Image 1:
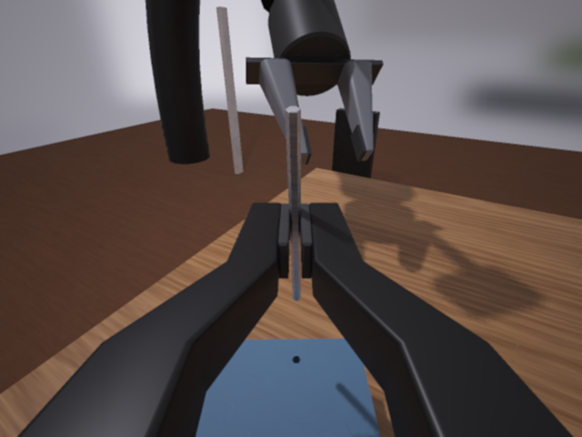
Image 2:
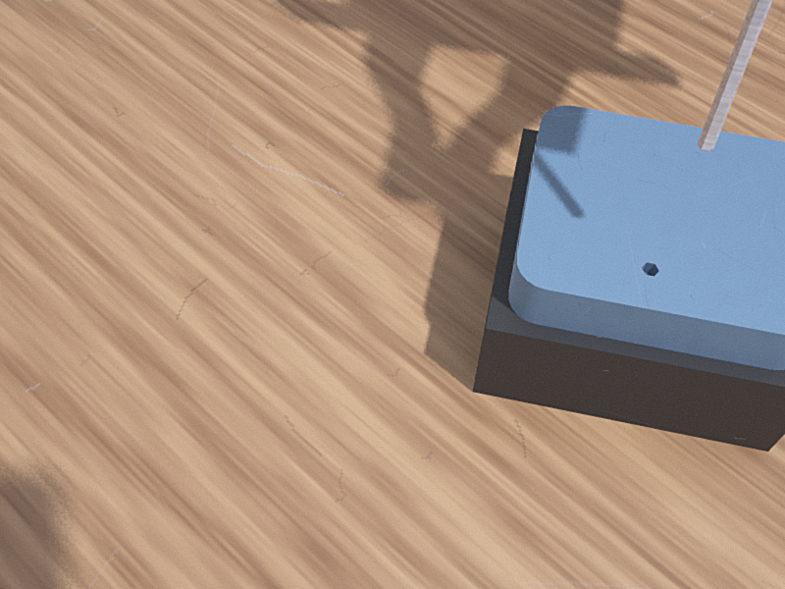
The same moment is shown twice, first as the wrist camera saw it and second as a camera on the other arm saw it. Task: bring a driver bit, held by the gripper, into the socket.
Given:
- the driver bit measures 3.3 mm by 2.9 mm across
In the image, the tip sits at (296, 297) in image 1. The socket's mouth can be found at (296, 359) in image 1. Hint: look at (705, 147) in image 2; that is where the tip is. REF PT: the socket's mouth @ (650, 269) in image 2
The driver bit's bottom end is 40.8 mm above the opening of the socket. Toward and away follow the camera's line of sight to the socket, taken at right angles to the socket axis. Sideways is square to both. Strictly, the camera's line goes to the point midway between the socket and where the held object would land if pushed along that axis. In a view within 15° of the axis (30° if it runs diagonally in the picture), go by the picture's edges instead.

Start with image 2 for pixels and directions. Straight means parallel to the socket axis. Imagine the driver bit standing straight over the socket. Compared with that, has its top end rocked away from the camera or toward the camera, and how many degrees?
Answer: Away from the camera, 14 degrees.
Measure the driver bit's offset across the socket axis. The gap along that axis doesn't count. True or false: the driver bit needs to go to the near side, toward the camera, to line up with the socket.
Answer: True
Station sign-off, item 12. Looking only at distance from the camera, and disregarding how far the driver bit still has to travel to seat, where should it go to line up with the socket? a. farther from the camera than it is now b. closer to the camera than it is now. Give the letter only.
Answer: b
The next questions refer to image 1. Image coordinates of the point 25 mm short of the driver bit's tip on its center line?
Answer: (295, 258)
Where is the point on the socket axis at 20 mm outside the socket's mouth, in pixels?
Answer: (296, 331)
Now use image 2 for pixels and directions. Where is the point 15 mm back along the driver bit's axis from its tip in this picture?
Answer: (731, 78)
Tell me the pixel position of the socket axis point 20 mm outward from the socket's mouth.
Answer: (674, 216)
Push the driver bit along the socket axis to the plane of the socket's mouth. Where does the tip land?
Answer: (650, 266)
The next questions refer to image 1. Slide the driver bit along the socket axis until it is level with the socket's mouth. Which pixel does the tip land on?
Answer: (296, 361)
